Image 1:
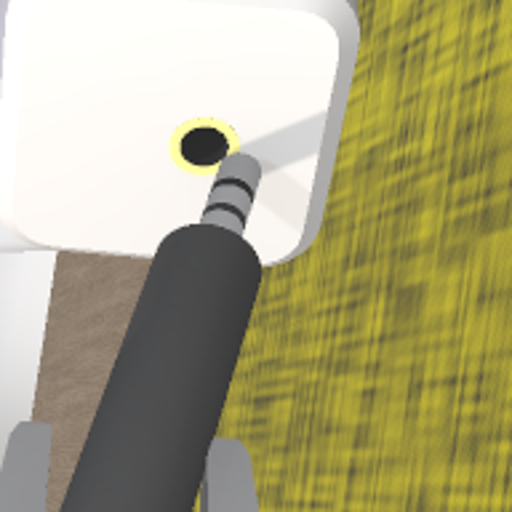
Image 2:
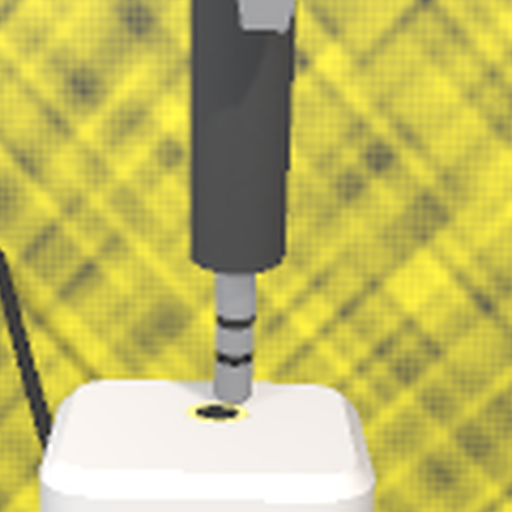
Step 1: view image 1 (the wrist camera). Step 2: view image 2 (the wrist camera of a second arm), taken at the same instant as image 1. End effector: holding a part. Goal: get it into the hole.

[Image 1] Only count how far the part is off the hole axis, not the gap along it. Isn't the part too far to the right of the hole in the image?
Yes
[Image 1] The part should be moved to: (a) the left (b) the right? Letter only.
a
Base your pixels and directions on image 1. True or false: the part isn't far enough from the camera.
False
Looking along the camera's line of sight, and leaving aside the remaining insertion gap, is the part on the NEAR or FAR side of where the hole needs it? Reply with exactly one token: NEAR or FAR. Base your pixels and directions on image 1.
FAR
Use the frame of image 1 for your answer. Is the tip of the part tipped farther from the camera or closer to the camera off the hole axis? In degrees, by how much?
farther, 2 deg
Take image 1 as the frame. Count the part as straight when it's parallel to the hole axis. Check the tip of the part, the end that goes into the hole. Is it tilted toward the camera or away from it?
Away from it
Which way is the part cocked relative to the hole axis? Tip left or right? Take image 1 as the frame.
right
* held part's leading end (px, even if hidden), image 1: (241, 167)
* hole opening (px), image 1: (204, 146)
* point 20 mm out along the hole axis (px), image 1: (203, 301)
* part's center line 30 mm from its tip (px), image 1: (163, 401)
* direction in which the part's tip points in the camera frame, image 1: [0.33, -0.63, 0.71]
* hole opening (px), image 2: (217, 412)
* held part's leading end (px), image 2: (233, 397)
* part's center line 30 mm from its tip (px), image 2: (242, 65)
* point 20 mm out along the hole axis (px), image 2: (222, 185)
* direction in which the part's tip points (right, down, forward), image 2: [-0.02, 0.79, 0.62]
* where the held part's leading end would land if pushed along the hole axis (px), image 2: (232, 401)
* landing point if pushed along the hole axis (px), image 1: (241, 164)
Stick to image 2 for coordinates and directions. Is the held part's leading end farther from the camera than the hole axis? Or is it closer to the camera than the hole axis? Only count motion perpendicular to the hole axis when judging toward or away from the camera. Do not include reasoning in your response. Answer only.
farther
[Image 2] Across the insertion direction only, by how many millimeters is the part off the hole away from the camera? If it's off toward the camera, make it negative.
+3.2 mm
